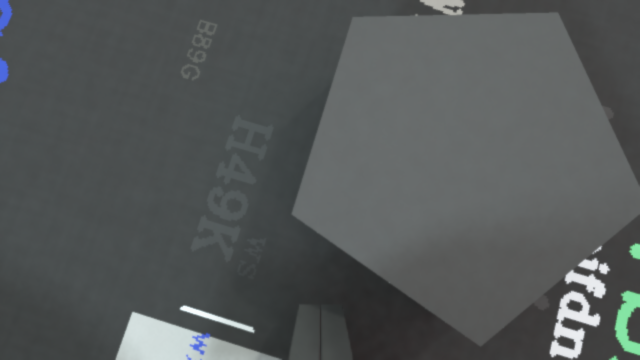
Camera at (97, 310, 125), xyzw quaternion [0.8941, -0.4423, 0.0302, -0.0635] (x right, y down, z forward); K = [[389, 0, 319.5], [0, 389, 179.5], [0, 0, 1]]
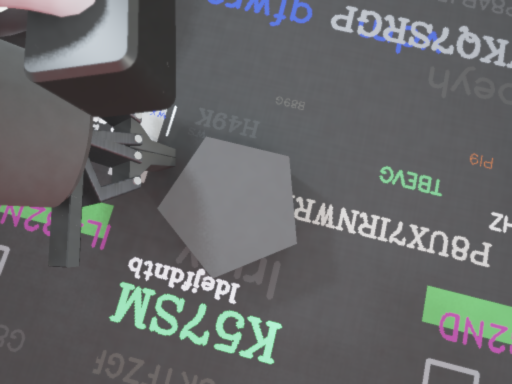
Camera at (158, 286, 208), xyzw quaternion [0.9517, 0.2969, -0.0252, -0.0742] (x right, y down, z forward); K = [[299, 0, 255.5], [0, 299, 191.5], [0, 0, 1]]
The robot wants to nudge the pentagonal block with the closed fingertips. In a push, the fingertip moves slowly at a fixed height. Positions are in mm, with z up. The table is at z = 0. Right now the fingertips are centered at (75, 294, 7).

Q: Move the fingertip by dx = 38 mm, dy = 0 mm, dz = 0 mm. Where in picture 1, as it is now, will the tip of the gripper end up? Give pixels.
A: (396, 226)

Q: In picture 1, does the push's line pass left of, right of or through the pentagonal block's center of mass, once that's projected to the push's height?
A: Through it

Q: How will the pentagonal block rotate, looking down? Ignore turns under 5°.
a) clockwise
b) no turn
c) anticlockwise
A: b

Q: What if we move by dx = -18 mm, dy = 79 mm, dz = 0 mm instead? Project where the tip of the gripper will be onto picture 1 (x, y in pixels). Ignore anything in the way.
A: (77, 212)

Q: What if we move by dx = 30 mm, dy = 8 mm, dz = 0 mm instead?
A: (359, 230)
